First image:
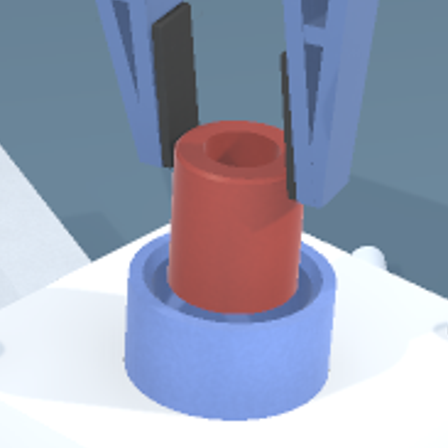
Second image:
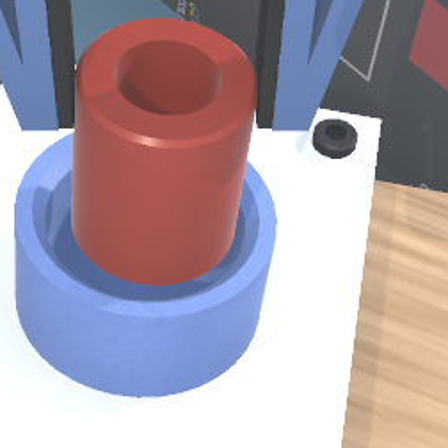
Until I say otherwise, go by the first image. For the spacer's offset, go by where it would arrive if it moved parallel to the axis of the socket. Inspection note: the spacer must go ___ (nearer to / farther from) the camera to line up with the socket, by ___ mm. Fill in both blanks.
Farther from, 1.4 mm
